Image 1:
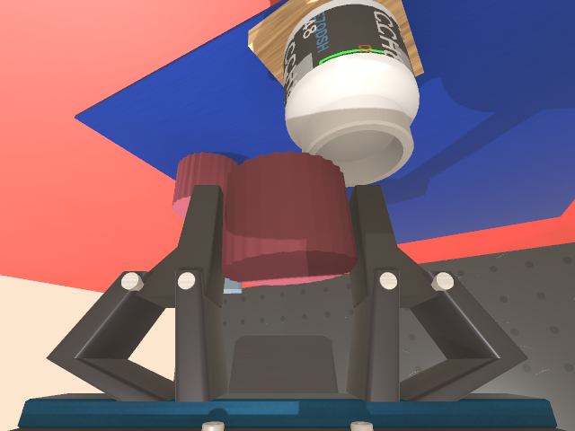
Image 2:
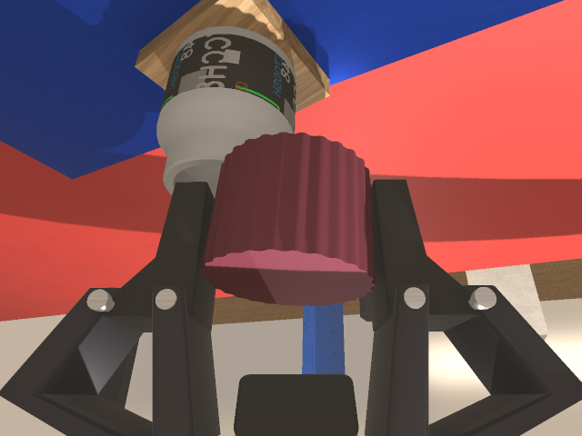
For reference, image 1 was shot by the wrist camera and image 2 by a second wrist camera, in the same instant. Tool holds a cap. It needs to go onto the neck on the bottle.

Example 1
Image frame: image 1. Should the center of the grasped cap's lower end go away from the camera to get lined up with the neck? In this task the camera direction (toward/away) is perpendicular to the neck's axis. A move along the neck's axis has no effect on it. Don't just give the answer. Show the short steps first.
Image 1: leading end at [284, 187], neck at [356, 160]
Image 2: leading end at [294, 181], neck at [220, 191]
Let g be the gap along the axis, d the offset away from image 1's camera, and s the offset to the right in image 1
s ≈ -26.2 mm
In image 1 it looks 4.6 mm out along the axis: 0.83 g + 0.56 d + 0.08 s = 4.6
In image 2 it looks -5.9 mm out along the axis: 0.86 g - 0.46 d + 0.2 s = -5.9
Solving: g = 3.1 mm, d = 7.3 mm
So: no
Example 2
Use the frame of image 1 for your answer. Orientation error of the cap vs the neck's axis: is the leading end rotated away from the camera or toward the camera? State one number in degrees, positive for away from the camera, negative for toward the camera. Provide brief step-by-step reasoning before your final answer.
If it were straight, the cap would be seen about 59° from end-on
It's seen about 60° from end-on
Its rear end leans 60 - 59 = 1° away from the camera, so its leading end points toward the camera
So: -1
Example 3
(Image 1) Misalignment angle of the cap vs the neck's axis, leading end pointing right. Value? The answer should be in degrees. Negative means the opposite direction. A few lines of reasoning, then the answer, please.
Leading end at [284, 187]
30 mm back along its center line: [289, 267]
If it were straight, that would be at [286, 267]
The difference has a component of 2.9 px right
At about 3.05 px/mm, that's 2.9 / 3.05 = 1.0 mm
Its rear end leans asin(1.0 / 30) = 2° that way, so its leading end points left
So: -2
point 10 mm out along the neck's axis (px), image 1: [360, 185]
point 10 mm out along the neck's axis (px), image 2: [216, 218]
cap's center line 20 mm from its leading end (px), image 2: [290, 243]
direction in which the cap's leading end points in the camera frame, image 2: [0.07, -0.88, 0.47]
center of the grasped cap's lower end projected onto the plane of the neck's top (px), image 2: [295, 172]
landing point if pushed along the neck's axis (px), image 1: [284, 180]
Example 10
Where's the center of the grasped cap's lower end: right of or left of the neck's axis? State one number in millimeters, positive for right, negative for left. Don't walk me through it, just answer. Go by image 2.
+22.8
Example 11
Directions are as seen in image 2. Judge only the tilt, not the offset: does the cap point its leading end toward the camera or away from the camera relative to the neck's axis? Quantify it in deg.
1° away
